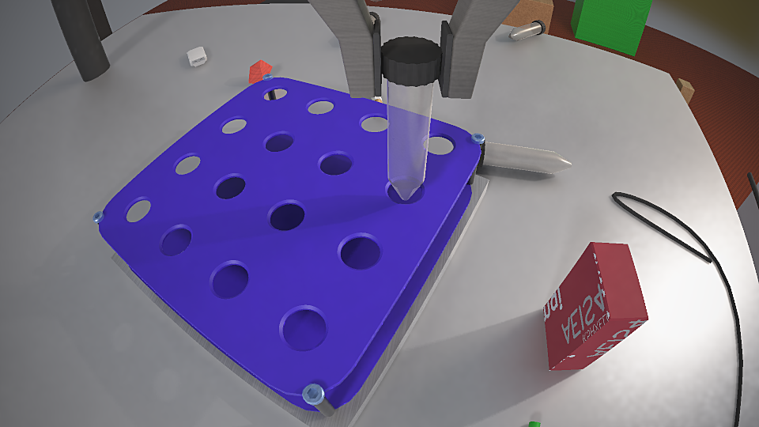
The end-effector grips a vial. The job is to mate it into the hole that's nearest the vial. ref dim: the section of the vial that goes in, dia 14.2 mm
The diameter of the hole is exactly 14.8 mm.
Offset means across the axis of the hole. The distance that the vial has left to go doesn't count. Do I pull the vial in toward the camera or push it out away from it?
Push it out away from the camera, 5 mm.

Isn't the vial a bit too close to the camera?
Yes

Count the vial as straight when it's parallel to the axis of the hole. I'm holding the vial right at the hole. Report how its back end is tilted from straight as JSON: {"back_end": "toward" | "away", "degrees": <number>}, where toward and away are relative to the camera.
{"back_end": "toward", "degrees": 3}

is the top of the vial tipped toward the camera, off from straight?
yes

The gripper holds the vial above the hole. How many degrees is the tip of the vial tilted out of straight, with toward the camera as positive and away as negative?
-3°
